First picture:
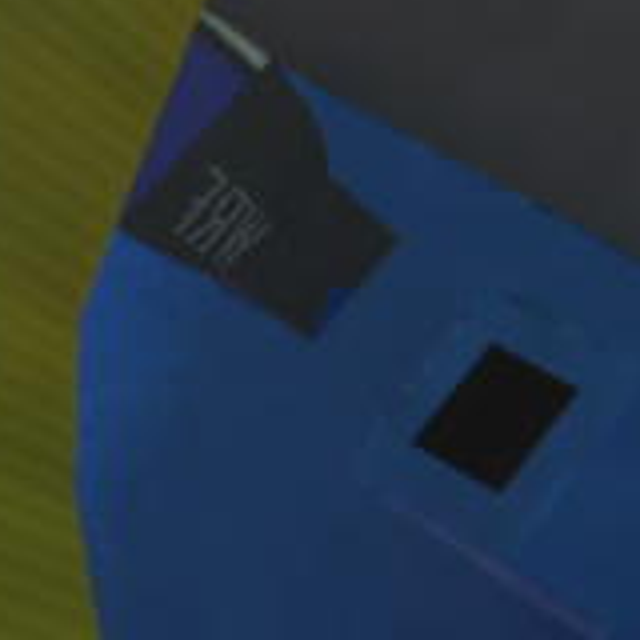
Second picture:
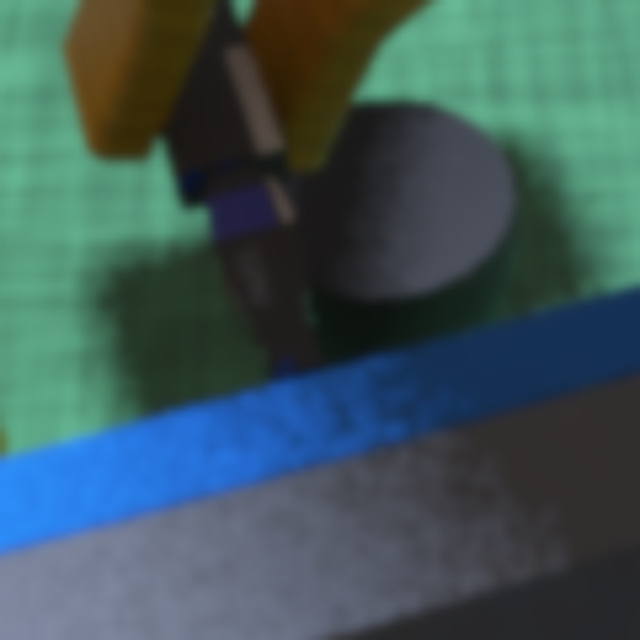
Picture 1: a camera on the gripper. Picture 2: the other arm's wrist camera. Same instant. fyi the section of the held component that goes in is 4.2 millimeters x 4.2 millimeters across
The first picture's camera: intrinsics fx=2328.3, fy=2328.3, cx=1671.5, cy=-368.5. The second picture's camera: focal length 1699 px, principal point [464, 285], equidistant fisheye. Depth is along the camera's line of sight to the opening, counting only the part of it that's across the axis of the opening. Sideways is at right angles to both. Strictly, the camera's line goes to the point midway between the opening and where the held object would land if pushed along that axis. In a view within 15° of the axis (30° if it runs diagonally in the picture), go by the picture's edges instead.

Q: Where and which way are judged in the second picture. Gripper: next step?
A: It's lined up and straight, so slide it straight in.
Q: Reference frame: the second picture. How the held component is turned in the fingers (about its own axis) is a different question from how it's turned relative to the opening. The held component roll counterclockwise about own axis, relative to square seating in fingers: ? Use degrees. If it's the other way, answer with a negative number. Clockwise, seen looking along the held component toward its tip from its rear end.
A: -26
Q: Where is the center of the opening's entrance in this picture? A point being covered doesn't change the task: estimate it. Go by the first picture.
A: [495, 416]
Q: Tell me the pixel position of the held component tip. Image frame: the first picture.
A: [314, 267]
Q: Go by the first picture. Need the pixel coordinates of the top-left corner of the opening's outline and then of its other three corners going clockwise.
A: [491, 340], [580, 389], [499, 495], [409, 443]
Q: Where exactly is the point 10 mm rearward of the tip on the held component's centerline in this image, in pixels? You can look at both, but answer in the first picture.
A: [176, 149]
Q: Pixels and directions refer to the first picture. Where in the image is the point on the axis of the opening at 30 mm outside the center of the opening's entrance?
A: [121, 99]
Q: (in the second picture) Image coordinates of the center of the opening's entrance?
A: [361, 555]
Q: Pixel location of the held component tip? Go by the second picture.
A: [300, 385]
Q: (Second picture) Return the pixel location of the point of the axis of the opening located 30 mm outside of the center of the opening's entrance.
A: [260, 254]
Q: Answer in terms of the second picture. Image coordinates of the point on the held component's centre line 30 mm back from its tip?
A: [214, 121]
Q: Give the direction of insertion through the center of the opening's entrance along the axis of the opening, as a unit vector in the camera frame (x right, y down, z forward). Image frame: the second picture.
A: [0.32, 0.75, -0.57]
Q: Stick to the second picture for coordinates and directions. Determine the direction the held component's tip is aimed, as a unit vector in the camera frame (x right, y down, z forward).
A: [0.32, 0.75, -0.57]
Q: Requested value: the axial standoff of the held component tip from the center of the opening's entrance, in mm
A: 16.1 mm
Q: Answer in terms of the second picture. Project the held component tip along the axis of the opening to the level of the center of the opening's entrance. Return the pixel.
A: [358, 555]
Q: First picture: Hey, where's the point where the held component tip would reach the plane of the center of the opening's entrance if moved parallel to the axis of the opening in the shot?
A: [490, 415]
